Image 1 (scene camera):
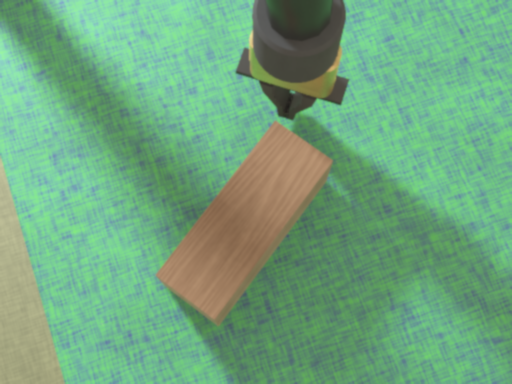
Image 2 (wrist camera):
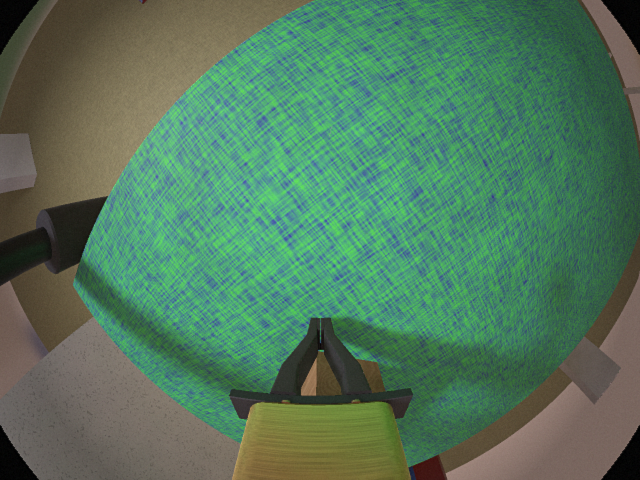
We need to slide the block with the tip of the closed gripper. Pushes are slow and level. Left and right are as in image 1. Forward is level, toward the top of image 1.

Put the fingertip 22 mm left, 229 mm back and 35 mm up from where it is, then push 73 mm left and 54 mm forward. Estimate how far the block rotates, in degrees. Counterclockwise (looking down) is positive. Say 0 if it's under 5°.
-26
